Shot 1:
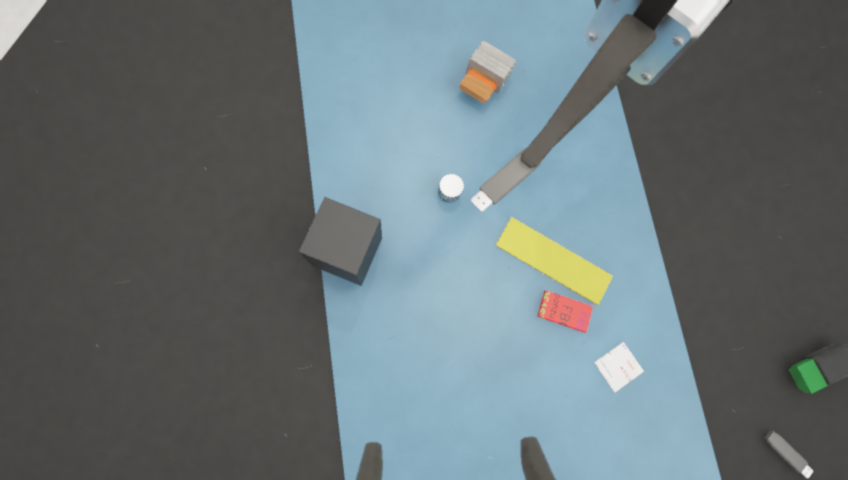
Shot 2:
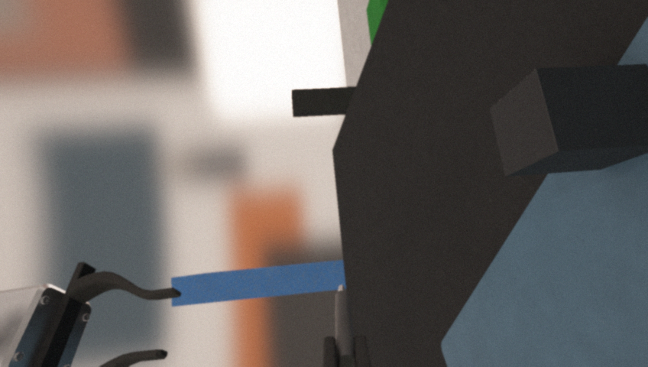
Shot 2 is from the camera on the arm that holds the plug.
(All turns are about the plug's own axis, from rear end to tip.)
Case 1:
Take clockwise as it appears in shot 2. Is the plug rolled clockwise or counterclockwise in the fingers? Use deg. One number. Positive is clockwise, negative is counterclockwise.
4
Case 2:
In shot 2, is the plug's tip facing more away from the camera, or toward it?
Away
